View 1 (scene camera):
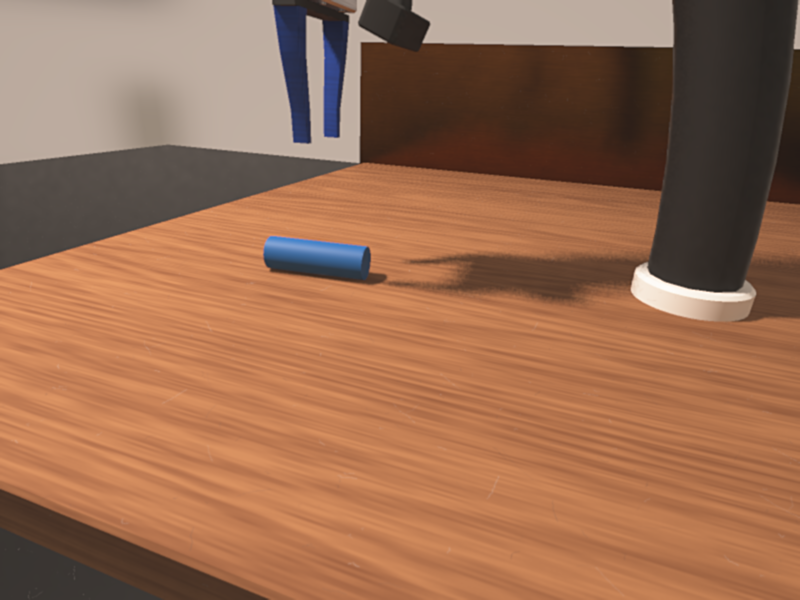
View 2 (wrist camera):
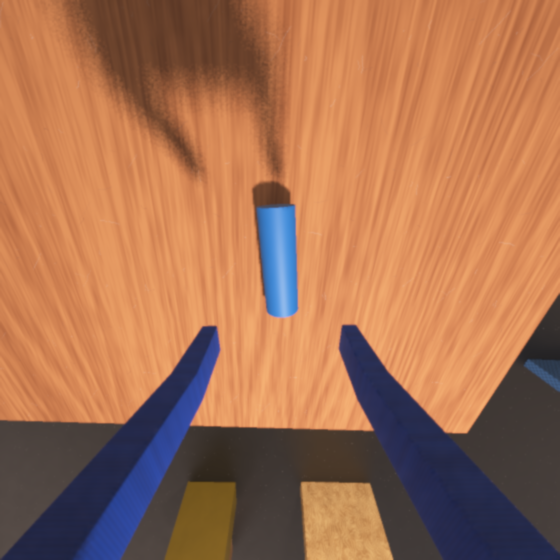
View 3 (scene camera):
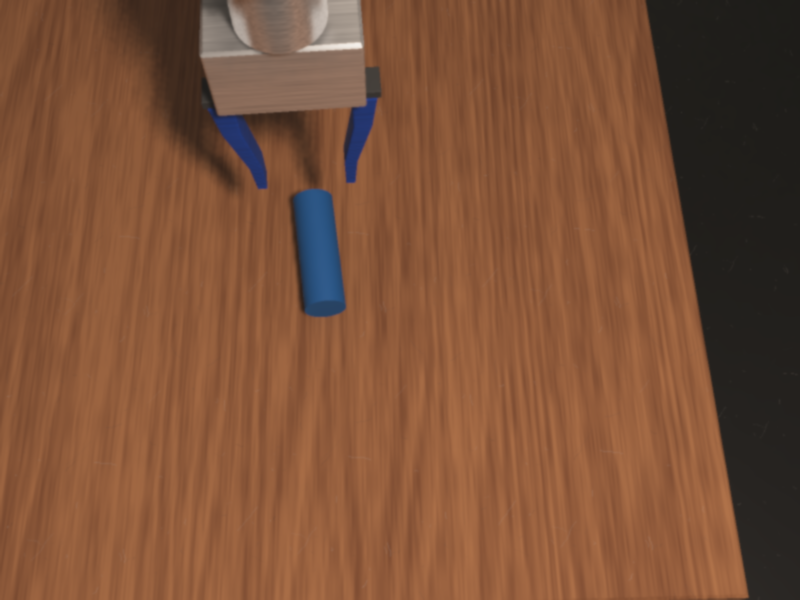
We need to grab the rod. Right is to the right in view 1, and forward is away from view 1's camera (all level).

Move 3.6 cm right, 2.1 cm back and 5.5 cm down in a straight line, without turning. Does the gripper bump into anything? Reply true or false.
false
